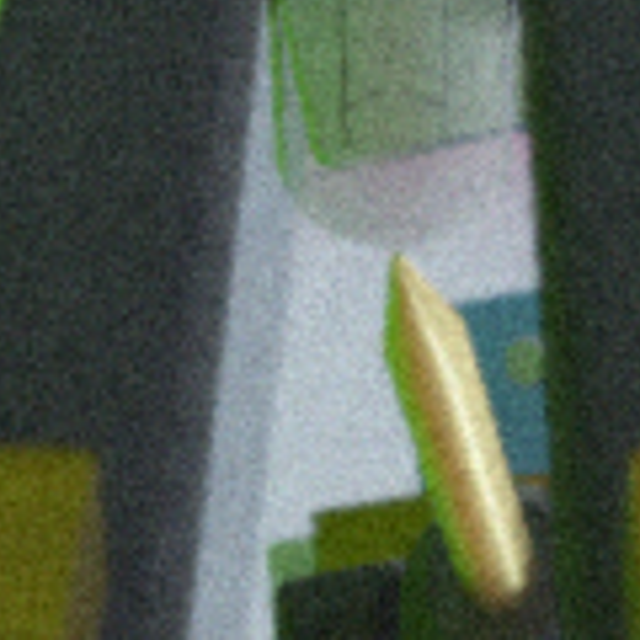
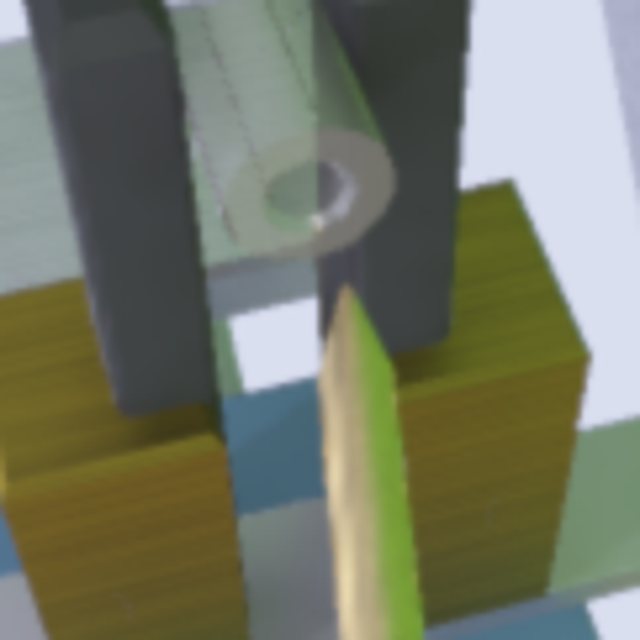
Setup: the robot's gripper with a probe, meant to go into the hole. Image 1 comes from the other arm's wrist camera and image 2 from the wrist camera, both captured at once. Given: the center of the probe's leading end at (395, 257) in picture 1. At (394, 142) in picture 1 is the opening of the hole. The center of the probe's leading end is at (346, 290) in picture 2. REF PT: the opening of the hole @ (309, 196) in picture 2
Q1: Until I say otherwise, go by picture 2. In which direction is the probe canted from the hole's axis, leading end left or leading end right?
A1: right
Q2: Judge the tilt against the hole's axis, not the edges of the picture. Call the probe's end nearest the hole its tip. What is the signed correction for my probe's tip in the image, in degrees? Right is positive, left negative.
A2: -11.5°
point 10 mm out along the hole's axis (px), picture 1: (395, 276)
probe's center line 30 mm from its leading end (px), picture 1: (504, 592)
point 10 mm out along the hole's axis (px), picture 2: (352, 307)
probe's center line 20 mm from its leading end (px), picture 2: (373, 559)
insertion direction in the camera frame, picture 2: [-0.30, -0.76, 0.57]
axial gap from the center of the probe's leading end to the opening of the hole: 9 mm
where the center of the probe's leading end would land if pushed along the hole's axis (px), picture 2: (309, 194)
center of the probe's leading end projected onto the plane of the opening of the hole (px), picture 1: (394, 139)
